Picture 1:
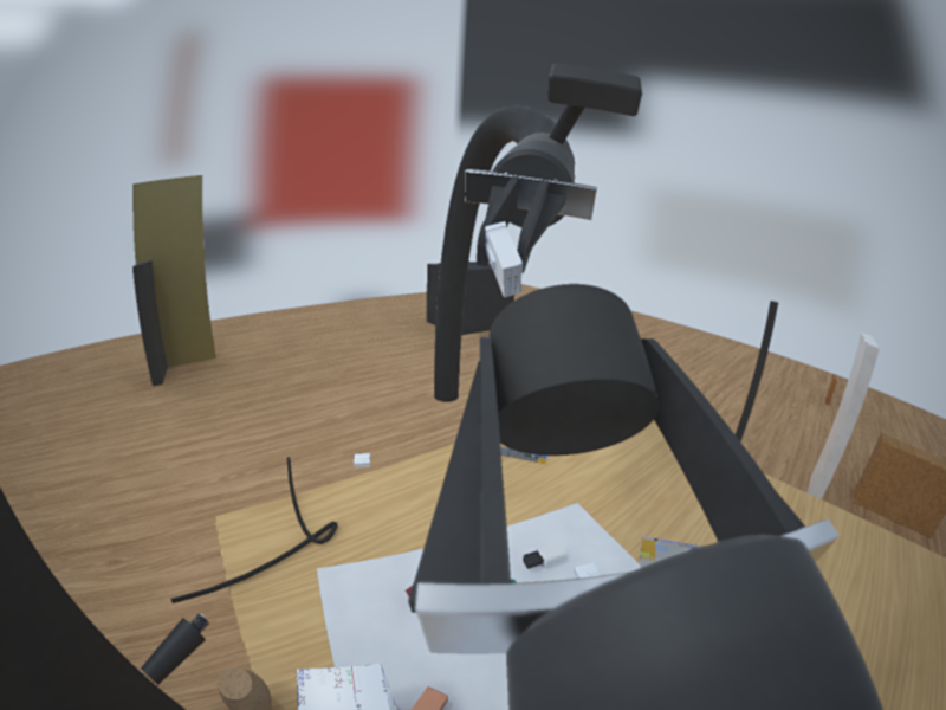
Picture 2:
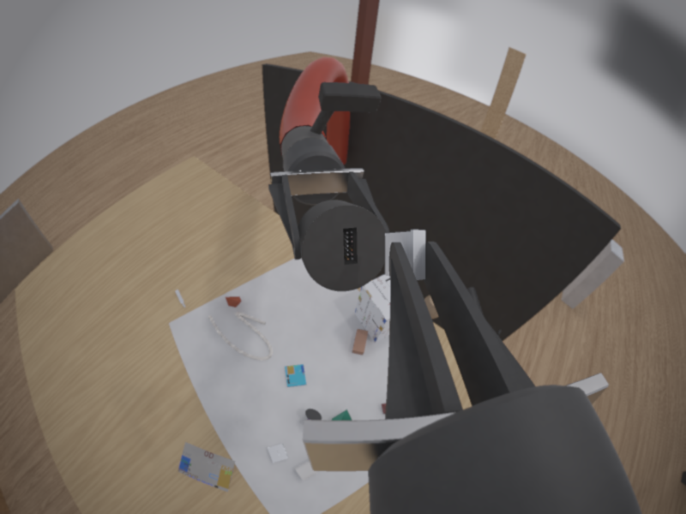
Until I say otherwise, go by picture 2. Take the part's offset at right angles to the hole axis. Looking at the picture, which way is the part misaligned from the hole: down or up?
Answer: Up
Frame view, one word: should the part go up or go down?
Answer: down
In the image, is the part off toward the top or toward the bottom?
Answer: Top
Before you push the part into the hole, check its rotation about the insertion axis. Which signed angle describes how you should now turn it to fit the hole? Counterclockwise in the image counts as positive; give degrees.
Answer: +8°
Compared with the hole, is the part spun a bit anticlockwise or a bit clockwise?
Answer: clockwise
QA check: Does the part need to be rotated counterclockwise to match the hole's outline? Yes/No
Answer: Yes
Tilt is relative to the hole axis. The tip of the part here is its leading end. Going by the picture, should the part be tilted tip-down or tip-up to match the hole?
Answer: tip-up
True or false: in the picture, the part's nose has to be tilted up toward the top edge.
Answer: True
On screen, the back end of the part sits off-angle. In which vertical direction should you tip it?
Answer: Down
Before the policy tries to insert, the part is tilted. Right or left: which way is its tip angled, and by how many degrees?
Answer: Left, 16 degrees
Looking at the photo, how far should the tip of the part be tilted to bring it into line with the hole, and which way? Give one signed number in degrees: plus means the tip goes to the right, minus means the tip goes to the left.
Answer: 16°
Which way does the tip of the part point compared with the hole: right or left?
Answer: Left
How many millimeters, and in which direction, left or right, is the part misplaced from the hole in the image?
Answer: 15.9 mm, right
